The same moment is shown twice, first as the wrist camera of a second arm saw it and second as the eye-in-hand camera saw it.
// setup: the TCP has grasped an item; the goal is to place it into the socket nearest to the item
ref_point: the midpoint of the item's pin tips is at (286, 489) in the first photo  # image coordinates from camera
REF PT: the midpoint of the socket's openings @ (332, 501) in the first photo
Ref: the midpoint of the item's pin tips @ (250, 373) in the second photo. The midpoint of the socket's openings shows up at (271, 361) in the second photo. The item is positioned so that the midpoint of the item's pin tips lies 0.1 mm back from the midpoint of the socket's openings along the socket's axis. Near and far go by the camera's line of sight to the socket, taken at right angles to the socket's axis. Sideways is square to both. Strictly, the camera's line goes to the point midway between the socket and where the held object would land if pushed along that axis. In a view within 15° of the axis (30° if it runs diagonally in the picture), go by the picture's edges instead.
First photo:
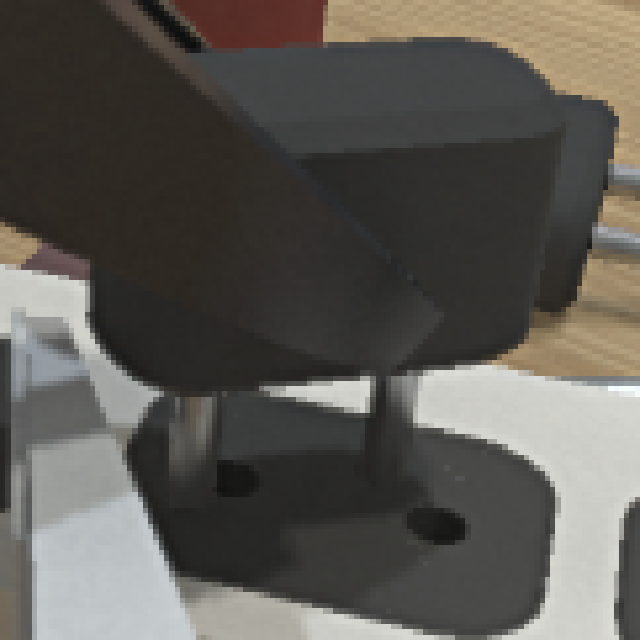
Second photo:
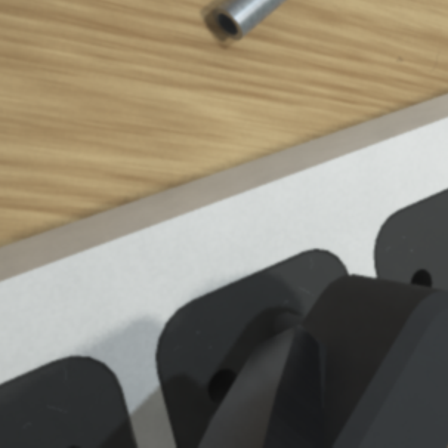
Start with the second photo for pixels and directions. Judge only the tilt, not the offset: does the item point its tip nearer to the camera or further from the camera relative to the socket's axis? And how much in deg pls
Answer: 0 degrees
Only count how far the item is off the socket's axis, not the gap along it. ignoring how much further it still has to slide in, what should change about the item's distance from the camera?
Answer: make it farther
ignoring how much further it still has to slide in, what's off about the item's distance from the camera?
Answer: it's too close
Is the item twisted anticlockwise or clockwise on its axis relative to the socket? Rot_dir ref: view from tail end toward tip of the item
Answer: anticlockwise
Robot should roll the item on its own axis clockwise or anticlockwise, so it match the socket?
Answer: clockwise
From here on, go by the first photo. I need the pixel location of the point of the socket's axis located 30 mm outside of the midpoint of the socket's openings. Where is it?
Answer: (374, 211)
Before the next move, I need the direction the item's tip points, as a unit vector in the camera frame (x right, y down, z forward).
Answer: [-0.06, 0.91, 0.40]
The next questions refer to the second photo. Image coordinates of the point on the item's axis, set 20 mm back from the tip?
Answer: (319, 398)
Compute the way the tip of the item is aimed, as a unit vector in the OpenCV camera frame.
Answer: [-0.66, 0.04, 0.75]
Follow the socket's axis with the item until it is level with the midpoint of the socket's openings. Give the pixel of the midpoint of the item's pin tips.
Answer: (250, 372)
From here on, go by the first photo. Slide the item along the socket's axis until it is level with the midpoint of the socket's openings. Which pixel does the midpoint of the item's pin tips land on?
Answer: (285, 491)
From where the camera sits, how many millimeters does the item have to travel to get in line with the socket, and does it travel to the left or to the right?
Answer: 4 mm, to the right
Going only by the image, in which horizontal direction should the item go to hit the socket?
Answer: Rightward
